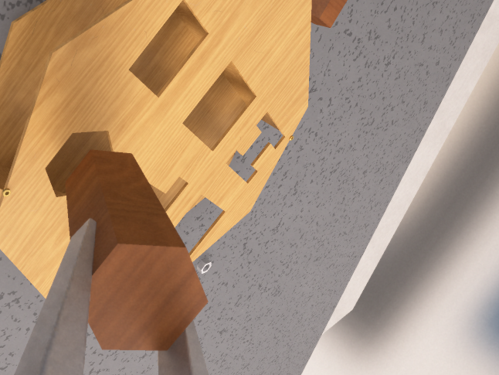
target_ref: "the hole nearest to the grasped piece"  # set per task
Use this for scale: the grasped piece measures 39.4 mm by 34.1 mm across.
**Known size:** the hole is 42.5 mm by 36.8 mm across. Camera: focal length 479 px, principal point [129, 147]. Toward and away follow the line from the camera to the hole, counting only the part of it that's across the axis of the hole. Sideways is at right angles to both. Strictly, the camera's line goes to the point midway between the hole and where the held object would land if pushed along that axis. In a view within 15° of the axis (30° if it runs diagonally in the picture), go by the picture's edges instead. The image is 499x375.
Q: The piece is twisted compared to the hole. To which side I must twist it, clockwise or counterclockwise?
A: Clockwise

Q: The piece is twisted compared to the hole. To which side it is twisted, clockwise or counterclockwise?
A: Counterclockwise

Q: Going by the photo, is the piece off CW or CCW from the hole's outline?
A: It's off 2.7° CCW.

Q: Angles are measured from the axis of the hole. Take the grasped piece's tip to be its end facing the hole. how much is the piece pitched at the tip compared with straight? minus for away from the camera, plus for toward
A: -32.4°

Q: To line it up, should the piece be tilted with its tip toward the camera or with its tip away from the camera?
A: Tilt it 32.4° with its tip toward the camera.

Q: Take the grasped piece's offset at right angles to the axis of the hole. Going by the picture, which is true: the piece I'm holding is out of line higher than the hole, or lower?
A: higher

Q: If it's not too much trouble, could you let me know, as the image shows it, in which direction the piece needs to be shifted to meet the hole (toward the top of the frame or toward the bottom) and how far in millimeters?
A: Toward the bottom of the frame, 0.9 mm
